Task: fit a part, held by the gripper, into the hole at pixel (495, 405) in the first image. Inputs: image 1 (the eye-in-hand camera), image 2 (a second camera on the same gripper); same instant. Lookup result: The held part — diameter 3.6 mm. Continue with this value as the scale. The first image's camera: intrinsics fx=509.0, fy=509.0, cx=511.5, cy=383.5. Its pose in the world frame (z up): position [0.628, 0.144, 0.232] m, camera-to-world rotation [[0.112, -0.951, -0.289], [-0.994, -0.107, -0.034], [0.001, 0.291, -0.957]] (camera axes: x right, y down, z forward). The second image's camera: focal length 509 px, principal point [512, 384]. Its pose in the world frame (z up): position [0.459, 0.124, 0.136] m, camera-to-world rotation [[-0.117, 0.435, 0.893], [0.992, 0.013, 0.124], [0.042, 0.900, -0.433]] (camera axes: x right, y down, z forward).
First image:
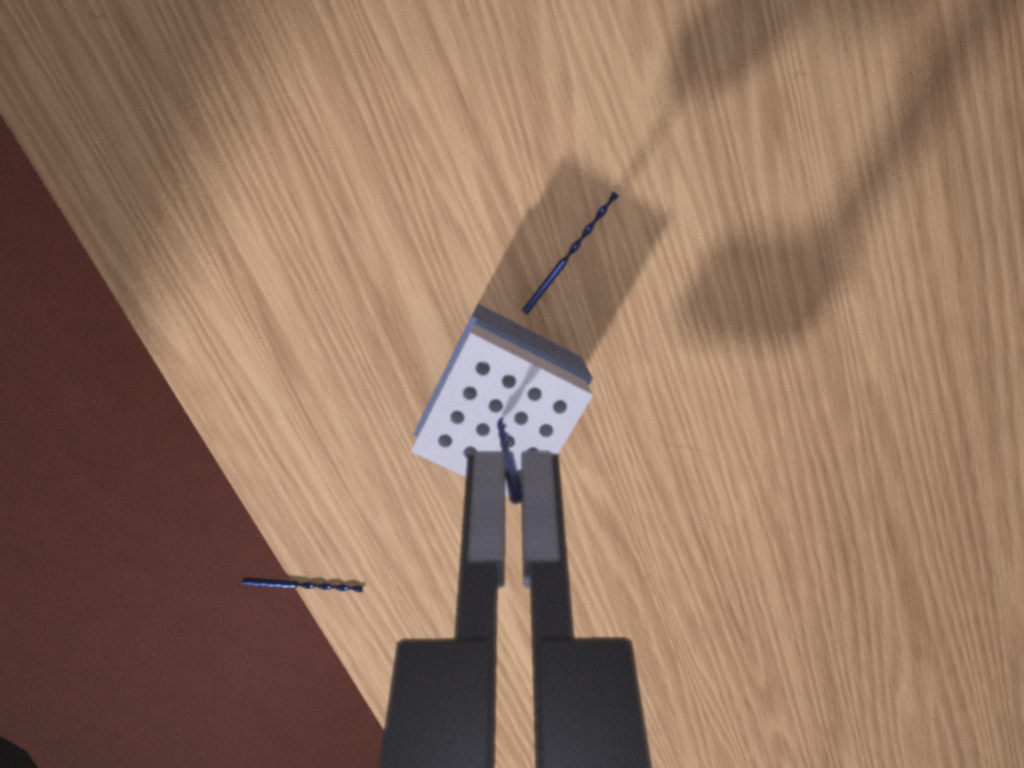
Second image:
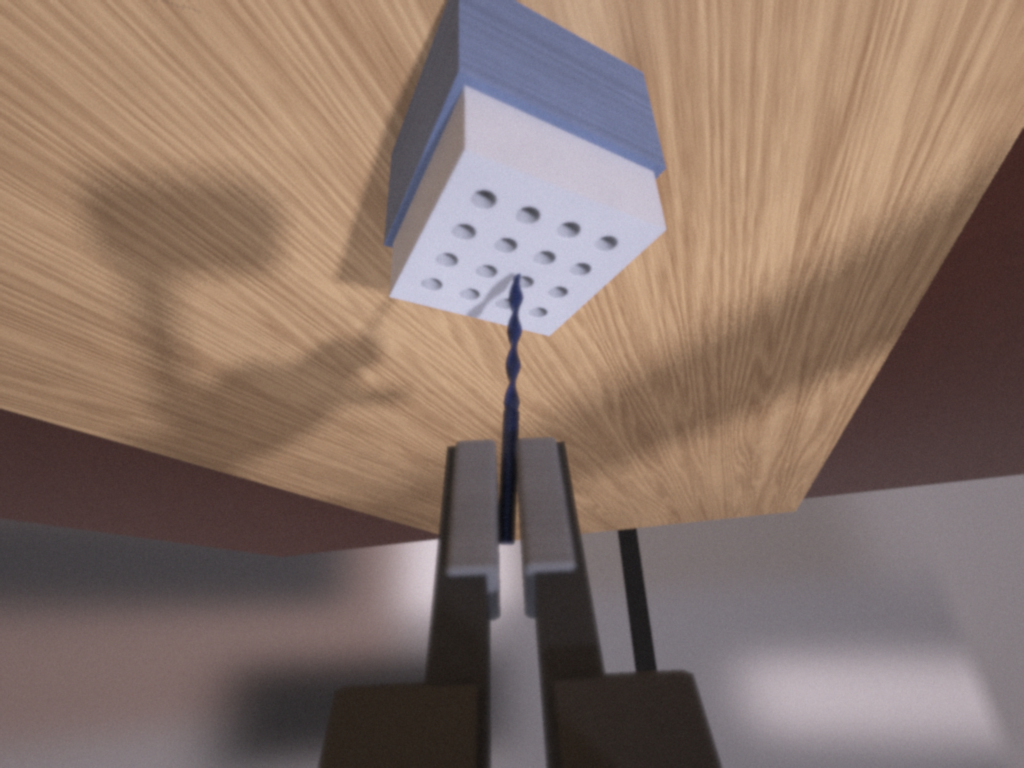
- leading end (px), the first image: [500, 421]
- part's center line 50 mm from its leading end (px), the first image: [512, 475]
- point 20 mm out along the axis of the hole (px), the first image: [494, 426]
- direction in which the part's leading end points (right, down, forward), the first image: [-0.08, -0.23, 0.97]
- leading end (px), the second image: [516, 277]
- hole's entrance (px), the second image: [523, 282]
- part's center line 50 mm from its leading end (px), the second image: [508, 477]
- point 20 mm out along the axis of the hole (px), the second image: [527, 350]
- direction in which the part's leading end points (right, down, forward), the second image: [0.04, -0.93, 0.37]
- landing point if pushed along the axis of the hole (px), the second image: [516, 270]
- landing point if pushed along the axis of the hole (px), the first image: [501, 419]
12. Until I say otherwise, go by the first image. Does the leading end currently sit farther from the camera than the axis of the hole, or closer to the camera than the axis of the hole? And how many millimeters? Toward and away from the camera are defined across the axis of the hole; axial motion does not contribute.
farther, 5.0 mm
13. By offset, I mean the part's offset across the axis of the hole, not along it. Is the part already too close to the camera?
No
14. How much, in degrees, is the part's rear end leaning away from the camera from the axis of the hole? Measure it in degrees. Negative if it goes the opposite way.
-4
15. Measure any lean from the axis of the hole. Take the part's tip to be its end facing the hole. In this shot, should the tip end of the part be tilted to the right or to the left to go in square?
It should be tilted to the right.
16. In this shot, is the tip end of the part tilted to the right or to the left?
It's tilted to the left.
